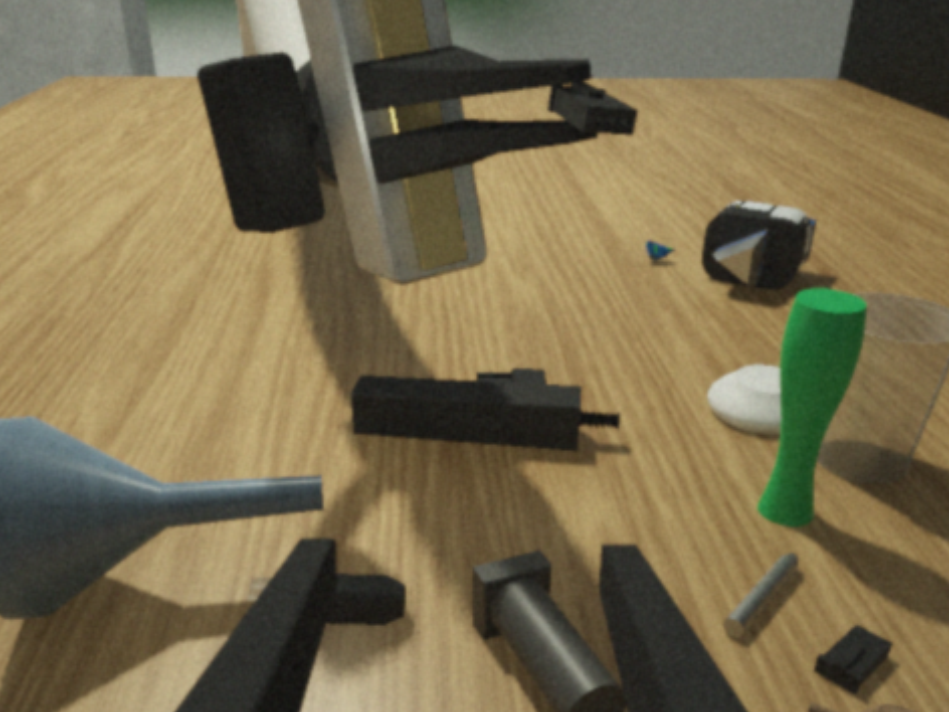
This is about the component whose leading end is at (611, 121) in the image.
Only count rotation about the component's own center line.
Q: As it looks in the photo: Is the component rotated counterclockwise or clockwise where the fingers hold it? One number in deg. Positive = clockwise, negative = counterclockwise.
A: +14.5
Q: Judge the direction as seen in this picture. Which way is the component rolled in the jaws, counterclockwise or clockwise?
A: Clockwise
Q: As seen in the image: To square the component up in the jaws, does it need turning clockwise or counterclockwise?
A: Counterclockwise
